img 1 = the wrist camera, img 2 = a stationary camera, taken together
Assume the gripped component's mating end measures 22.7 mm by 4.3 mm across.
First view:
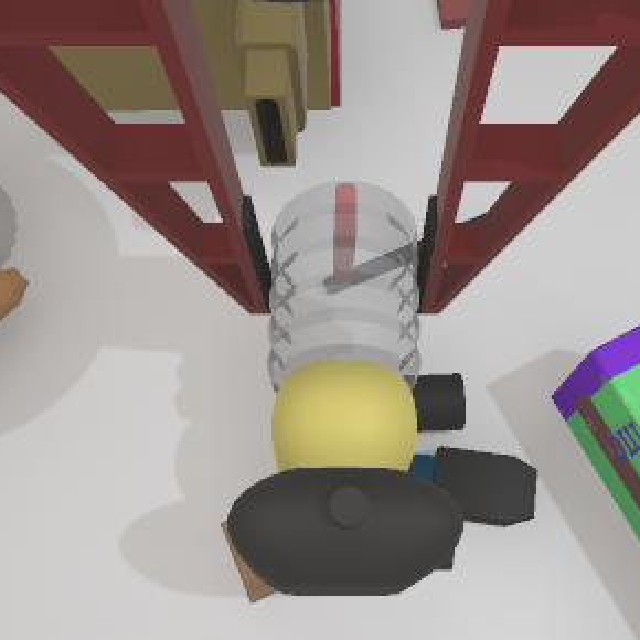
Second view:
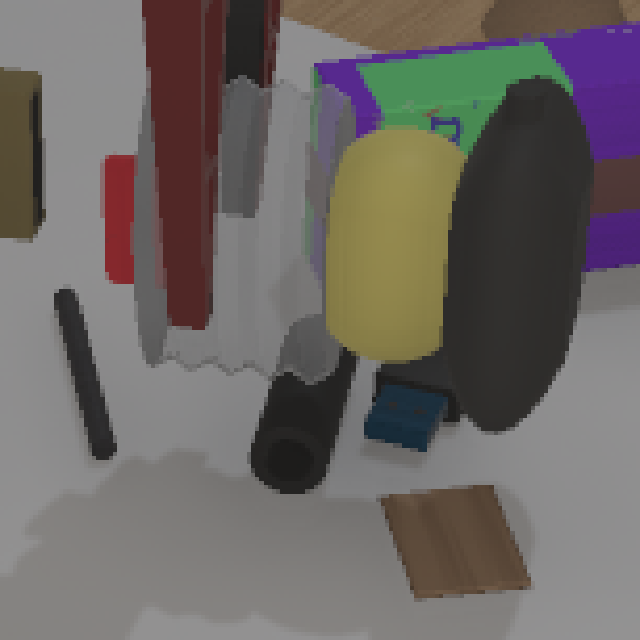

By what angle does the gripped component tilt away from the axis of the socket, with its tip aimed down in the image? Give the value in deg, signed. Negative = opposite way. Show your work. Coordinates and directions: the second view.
Tip at (106, 218)
50 mm back along its center line: (395, 246)
If it were straight, that would be at (394, 257)
The difference has a component of 11.3 px up in the image
At about 6.29 px/mm, that's 11.3 / 6.29 = 1.8 mm
Its back end leans asin(1.8 / 50) = 2° that way, so its tip points down in the image
=> 2
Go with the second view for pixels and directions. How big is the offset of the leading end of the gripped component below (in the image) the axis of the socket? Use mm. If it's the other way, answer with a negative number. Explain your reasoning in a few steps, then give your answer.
Tip at (106, 218), socket at (37, 158)
Gap along the axis ≈ 7.8 mm
Pushed straight in, it lands at (63, 213)
Its miss has a component of 50.3 px down in the image
Scale that way ≈ 6.3 px/mm
Offset = 50.3 / 6.3 = 8.0 mm
=> 8.0
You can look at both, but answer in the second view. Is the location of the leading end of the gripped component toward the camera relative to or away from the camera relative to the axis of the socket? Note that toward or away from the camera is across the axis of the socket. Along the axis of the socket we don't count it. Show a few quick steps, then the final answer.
The second view: tip at (106, 218), socket at (37, 158)
The first view: tip at (344, 209), socket at (272, 133)
Let g be the gap along the axis, d the offset away from the second view's camera, and s the offset downward in the second view
s ≈ 8.0 mm
In the second view it looks 13.0 mm out along the axis: 0.97 g + 0.25 d = 13.0
In the first view it looks 16.3 mm across the axis (right is positive): 0.91 d - 0.41 s = 16.3
Solving: g = 7.9 mm, d = 21.5 mm
=> Away
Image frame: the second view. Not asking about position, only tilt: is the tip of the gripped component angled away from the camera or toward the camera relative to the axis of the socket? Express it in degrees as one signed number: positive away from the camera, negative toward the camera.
1
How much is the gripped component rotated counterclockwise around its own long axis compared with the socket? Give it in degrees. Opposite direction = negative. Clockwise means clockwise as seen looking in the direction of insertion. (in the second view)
-3
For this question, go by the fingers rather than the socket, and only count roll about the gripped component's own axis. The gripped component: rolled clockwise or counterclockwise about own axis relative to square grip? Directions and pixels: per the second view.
Clockwise
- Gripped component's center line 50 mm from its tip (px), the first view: (343, 431)
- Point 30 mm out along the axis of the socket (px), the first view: (267, 270)
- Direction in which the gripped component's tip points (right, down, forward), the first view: [0.00, -0.94, 0.34]
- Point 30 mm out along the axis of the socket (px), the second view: (216, 182)
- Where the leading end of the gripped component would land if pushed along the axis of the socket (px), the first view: (344, 178)
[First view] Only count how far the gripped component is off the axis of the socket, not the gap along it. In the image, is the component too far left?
No
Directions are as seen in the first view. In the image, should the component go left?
Yes
